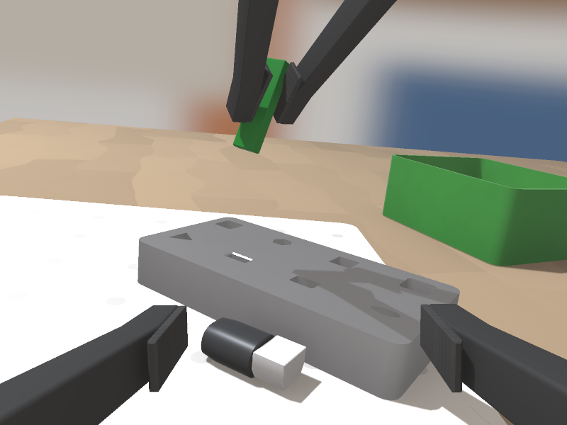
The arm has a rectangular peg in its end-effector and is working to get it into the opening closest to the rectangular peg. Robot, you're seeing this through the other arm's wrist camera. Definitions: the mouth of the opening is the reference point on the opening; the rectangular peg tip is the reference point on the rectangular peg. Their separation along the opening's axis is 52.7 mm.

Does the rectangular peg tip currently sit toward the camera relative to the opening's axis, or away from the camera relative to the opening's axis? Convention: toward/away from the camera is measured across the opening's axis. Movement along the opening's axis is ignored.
Toward
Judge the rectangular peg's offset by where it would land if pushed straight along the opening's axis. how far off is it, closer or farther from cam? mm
closer, 9 mm
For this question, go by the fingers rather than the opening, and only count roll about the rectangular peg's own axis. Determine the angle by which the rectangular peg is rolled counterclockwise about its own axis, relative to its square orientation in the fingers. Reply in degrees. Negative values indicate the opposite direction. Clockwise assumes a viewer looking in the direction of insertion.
22.3
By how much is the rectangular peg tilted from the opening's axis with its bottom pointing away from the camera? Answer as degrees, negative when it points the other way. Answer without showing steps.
-12.5
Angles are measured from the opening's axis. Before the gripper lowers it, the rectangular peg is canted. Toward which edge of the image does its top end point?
Right
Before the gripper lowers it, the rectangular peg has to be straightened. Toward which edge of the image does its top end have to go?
Left
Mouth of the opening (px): (238, 257)
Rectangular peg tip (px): (245, 149)
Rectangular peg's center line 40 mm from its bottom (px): (277, 62)
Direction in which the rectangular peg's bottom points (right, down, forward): [-0.34, 0.94, 0.02]
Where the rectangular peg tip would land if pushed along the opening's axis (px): (235, 263)
